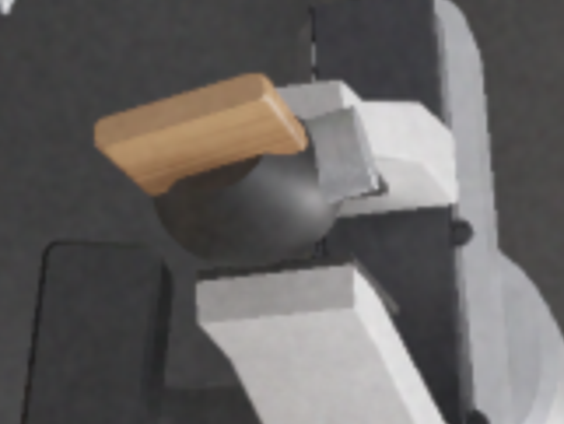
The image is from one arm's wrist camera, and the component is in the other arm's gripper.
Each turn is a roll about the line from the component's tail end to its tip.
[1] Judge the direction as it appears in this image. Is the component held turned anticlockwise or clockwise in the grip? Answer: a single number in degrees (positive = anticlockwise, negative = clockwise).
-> +10
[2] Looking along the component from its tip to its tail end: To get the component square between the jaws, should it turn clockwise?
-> yes
